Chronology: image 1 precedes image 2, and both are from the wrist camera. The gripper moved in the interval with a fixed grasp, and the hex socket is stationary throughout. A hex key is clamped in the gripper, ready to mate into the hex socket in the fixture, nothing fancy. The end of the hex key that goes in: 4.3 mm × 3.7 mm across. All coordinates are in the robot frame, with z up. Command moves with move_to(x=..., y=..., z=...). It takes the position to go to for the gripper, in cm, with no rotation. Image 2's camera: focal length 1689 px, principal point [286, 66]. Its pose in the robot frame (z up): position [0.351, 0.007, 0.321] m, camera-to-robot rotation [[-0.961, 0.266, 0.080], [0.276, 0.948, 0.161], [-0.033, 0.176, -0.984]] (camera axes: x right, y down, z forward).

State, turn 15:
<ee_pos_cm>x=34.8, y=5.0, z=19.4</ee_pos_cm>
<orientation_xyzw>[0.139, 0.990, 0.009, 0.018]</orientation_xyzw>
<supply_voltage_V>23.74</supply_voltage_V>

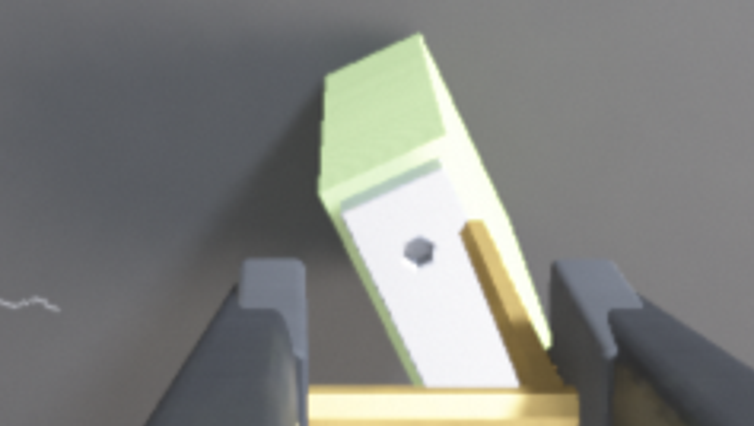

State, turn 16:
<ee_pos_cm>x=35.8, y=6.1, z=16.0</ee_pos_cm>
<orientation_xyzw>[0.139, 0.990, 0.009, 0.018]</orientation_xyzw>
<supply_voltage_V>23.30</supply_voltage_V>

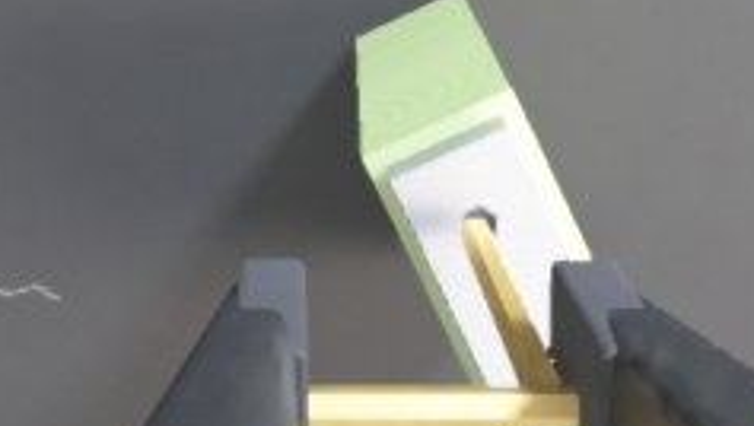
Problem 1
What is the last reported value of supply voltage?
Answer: 23.30 V

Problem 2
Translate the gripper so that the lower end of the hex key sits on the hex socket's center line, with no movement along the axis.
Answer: move_to(x=35.7, y=6.2, z=16.0)
